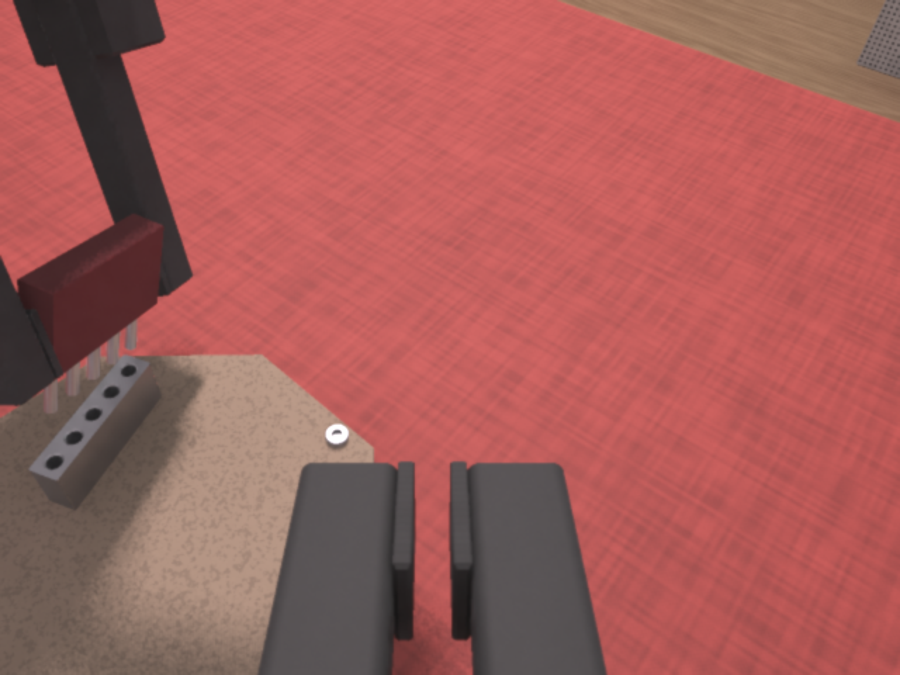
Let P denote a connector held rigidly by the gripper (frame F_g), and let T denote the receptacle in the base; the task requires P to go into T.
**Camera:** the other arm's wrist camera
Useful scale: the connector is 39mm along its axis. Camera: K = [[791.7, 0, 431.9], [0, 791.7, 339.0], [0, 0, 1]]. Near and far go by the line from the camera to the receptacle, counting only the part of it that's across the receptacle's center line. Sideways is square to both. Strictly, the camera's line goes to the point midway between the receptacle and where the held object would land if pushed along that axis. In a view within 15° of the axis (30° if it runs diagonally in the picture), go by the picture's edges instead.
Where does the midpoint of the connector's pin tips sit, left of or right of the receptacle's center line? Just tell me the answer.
right

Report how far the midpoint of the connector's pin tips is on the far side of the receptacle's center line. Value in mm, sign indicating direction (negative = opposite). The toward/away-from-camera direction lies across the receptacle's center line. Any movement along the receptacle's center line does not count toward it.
5

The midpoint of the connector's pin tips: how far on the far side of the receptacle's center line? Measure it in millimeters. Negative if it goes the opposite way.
5

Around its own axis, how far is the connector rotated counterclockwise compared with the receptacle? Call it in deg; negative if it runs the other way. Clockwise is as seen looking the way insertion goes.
0

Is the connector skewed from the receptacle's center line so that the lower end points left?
yes

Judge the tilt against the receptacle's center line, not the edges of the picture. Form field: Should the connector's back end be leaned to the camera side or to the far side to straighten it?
The back end should be leaned 4° to the camera side.

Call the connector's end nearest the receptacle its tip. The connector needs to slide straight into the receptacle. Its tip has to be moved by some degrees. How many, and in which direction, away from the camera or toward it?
4 degrees, away from the camera.
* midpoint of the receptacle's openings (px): x=92, y=413
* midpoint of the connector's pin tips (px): x=93, y=375
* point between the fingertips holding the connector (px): x=101, y=332
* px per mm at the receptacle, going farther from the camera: 2.9
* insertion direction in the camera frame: [-0.03, 0.66, 0.75]
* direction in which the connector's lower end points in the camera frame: [-0.26, 0.79, 0.55]
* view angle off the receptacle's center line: 41°
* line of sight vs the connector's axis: 50°
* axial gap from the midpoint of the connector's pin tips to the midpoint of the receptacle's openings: 8 mm
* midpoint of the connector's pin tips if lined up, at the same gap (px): x=83, y=396
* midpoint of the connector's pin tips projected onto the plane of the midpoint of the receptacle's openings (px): x=101, y=393
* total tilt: 19°
